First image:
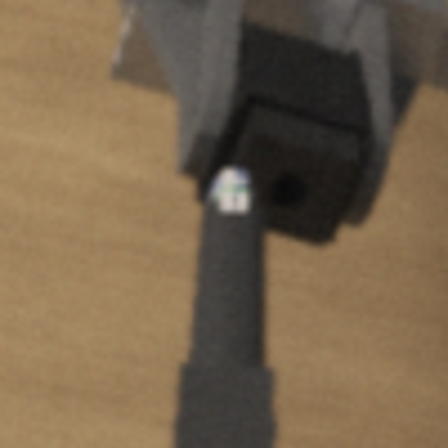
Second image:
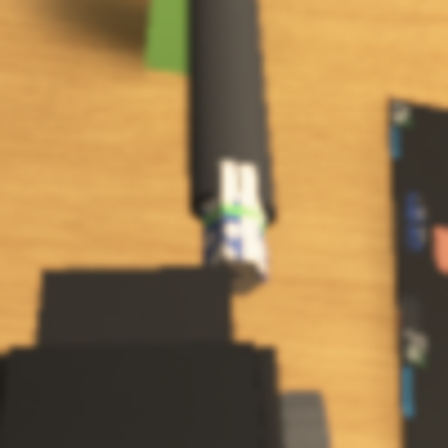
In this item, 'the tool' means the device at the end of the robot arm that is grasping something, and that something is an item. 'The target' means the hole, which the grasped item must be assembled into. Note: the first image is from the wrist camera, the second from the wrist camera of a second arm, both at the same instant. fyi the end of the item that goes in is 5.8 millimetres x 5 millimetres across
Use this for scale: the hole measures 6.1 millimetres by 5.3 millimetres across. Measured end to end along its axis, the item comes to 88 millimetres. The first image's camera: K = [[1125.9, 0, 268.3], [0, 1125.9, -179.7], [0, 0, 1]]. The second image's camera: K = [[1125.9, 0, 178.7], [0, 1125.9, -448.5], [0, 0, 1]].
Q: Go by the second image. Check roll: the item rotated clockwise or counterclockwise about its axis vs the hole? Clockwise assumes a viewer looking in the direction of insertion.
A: counterclockwise
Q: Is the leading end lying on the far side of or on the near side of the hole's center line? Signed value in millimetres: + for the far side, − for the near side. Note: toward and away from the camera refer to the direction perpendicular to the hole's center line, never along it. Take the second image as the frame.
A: -0.7
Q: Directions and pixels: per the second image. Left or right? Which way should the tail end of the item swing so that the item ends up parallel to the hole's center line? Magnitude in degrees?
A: left, 0.2°
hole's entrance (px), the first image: (289, 191)
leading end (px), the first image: (234, 186)
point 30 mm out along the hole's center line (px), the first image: (295, 349)
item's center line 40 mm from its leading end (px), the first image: (224, 420)
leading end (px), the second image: (235, 277)
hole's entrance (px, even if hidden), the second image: (140, 324)
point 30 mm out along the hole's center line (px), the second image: (148, 42)
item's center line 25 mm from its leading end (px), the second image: (224, 46)
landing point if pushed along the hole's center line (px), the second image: (237, 318)
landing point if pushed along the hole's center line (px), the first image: (235, 171)
